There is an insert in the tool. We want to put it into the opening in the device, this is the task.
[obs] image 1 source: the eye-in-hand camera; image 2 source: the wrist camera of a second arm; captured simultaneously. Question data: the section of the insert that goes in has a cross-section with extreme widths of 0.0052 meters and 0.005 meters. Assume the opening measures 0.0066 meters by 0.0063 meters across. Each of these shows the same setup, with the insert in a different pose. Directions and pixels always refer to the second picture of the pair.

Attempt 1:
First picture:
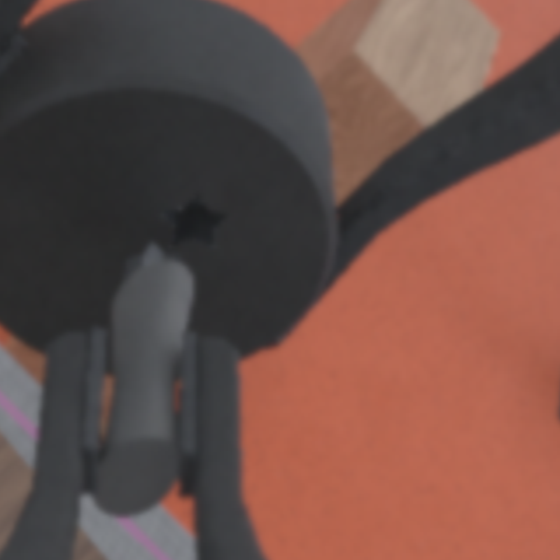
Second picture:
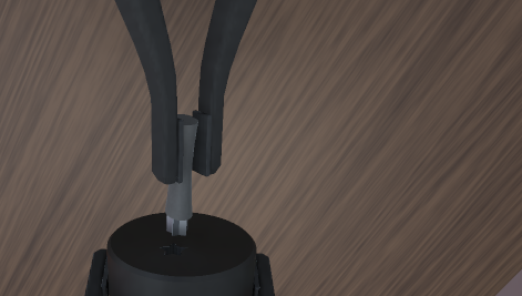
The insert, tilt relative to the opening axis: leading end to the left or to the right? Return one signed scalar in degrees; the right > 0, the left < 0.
-1.4

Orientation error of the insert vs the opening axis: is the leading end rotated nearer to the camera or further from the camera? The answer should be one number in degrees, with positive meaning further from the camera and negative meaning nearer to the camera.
-0.4

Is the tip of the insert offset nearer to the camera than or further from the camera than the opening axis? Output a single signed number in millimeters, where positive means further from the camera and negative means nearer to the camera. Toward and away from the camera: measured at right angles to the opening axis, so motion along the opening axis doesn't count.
4.5

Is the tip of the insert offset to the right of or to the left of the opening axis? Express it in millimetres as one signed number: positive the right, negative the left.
1.0

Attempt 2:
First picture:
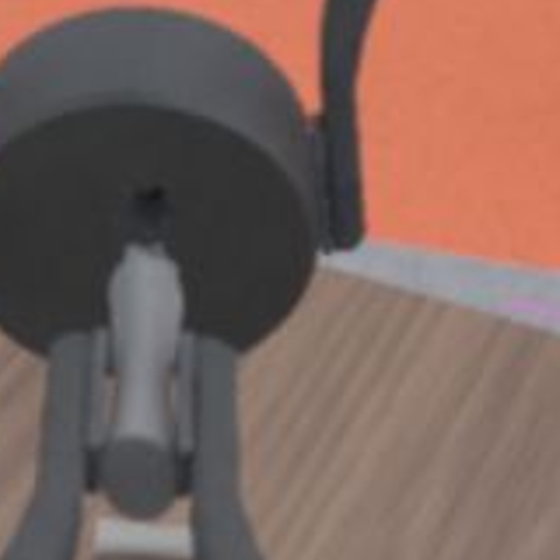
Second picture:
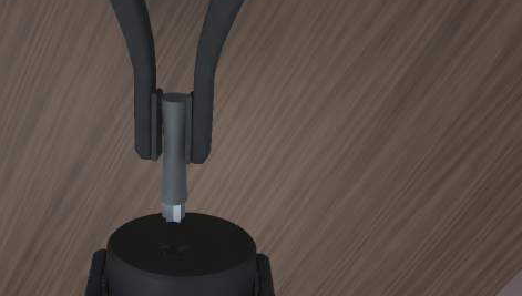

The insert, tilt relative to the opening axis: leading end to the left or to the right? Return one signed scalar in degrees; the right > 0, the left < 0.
-0.1

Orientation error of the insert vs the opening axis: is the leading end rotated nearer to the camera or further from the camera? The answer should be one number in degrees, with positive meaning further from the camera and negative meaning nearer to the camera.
0.0

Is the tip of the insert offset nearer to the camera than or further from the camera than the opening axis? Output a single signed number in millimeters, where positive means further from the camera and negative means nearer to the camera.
-0.2

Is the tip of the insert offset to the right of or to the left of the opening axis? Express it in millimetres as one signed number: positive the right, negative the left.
-0.1

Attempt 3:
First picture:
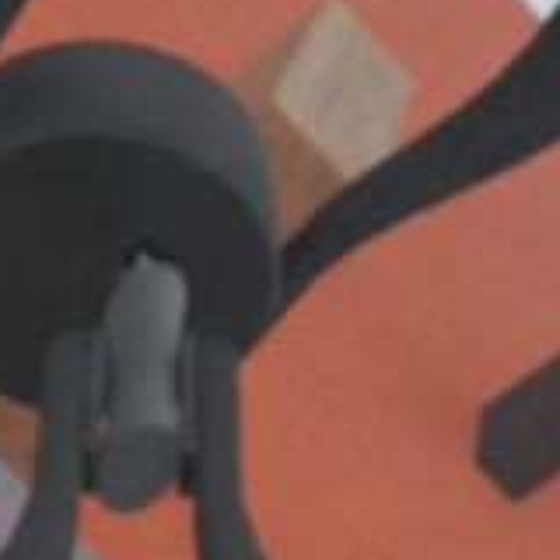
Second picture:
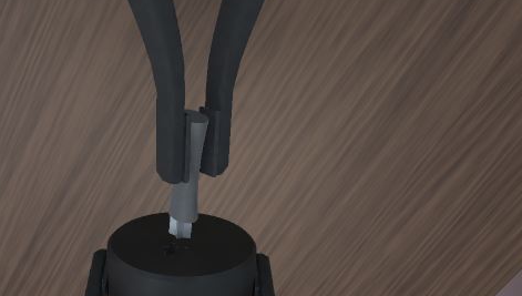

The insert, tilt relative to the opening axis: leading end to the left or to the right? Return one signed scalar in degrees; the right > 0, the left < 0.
-3.5

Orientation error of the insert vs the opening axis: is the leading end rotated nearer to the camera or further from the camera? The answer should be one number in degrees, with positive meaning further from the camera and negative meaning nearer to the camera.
1.6

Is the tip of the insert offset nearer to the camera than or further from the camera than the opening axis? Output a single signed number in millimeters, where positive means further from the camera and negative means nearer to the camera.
-2.3

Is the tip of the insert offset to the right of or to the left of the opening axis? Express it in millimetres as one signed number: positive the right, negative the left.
1.7

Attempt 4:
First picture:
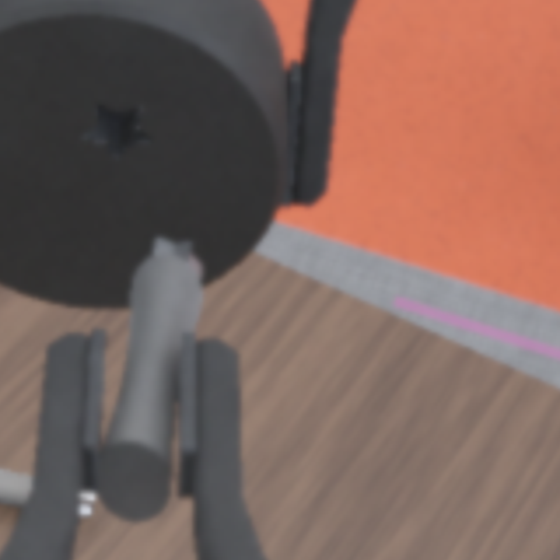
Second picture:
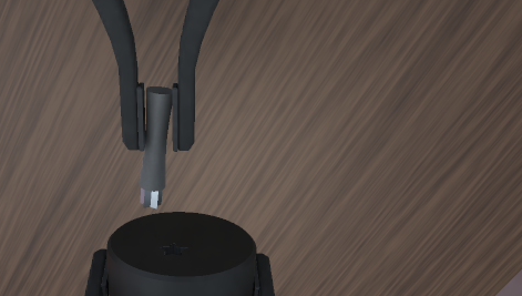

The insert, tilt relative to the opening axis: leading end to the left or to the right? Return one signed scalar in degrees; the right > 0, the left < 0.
-4.7

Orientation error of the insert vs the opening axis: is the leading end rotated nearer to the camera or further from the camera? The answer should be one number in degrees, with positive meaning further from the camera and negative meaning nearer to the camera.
-1.8

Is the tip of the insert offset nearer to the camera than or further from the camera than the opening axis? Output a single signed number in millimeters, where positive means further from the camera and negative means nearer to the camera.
8.6

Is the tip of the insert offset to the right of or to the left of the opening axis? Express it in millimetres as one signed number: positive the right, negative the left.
-5.6

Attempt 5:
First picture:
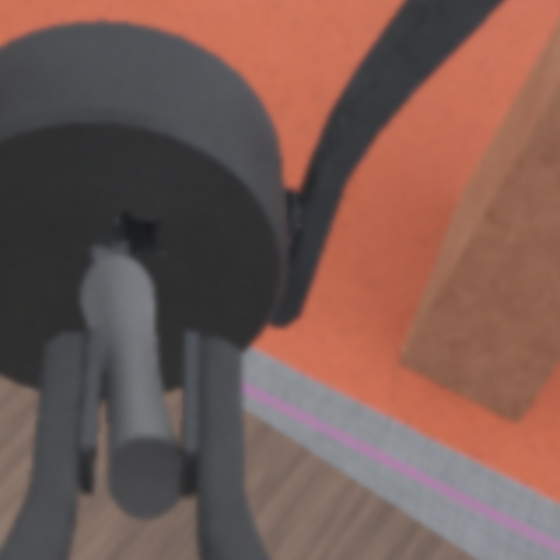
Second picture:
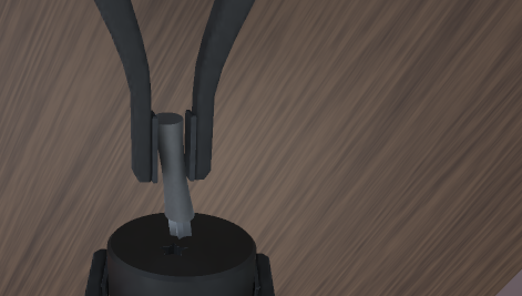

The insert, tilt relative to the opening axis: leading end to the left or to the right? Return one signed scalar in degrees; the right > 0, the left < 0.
8.1

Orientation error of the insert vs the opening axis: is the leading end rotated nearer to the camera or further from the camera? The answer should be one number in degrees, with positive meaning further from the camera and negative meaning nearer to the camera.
1.8

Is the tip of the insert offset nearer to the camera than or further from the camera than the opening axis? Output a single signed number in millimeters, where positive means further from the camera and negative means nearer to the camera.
0.0

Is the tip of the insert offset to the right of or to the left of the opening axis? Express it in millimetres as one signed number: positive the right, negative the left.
2.0
